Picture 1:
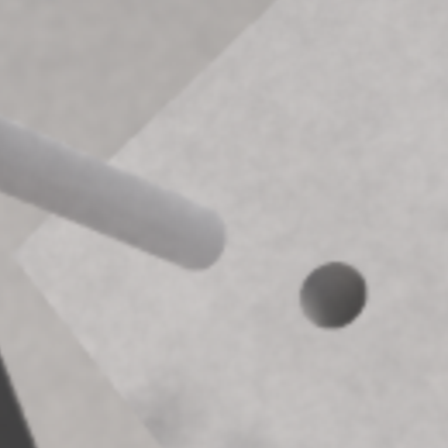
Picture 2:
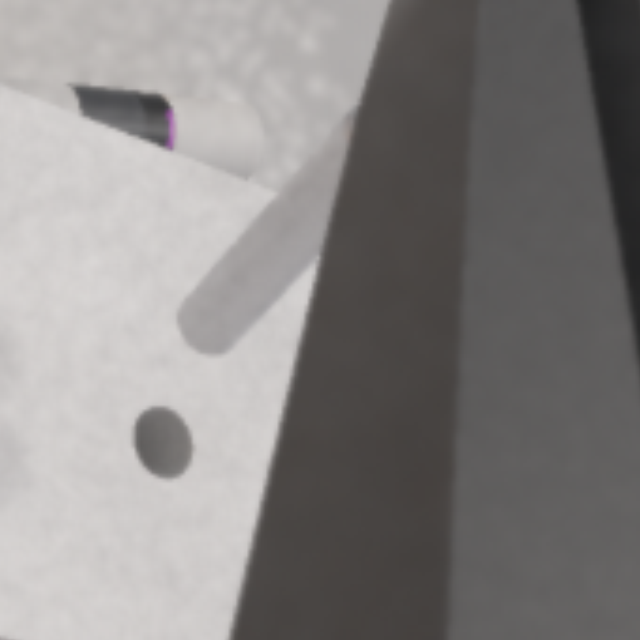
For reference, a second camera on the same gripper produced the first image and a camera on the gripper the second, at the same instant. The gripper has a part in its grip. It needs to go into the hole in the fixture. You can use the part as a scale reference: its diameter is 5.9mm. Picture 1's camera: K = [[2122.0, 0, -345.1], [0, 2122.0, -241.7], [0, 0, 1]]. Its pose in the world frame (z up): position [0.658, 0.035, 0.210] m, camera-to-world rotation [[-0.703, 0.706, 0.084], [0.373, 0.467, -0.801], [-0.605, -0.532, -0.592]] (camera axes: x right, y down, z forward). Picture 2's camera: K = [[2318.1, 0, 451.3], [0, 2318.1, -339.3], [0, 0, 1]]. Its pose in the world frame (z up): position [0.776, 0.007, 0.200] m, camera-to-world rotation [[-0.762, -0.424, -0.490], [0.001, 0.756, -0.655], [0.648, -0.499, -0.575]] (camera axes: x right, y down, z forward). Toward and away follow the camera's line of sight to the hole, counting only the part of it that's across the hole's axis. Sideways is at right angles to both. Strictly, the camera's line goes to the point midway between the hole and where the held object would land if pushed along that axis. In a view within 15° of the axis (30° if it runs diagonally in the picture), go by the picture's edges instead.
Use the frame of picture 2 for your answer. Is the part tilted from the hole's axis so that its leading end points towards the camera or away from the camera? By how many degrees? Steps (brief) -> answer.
Leading end at [206, 326]
20 mm back along its center line: [304, 217]
If it were straight, that would be at [351, 244]
The difference has a component of 25.2 px towards the camera
At about 8.91 px/mm, that's 25.2 / 8.91 = 2.8 mm
Its back end leans asin(2.8 / 20) = 8° that way, so its leading end points away from the camera
=> 8° away
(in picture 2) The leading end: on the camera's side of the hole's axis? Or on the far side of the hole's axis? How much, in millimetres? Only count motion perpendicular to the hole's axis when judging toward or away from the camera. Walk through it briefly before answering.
Picture 2: leading end at [206, 326], hole at [163, 442]
Picture 1: leading end at [203, 240], hole at [333, 295]
Let g be the gap along the axis, d the offset away from picture 2's camera, and s the offset downward in picture 2
s ≈ -6.9 mm
In picture 2 it looks 7.3 mm out along the axis: 0.63 g + 0.78 d + 0.02 s = 7.3
In picture 1 it looks 4.3 mm across the axis (down is positive): -0.83 d - 0.56 s = 4.3
Solving: g = 12.5 mm, d = -0.5 mm
=> 0.5 mm to the camera's side
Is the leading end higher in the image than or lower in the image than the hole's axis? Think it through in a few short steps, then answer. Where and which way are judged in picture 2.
Leading end at [206, 326], hole at [163, 442]
Gap along the axis ≈ 12.3 mm
Pushed straight in, it lands at [125, 372]
Its miss has a component of 79.5 px up in the image
Scale that way ≈ 11.55 px/mm
Offset = 79.5 / 11.55 = 6.9 mm
=> higher
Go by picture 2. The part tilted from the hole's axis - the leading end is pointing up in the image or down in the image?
down
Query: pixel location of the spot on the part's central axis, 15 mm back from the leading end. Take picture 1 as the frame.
[95, 194]
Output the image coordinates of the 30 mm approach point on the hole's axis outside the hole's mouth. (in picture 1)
[183, 158]
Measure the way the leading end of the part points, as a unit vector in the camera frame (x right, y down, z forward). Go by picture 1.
[0.76, 0.39, 0.52]
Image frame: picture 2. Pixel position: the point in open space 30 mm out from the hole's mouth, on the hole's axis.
[376, 329]
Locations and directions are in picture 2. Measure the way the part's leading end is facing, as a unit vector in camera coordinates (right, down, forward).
[-0.46, 0.62, 0.63]
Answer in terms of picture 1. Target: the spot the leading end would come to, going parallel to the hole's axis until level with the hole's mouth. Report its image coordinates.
[262, 292]
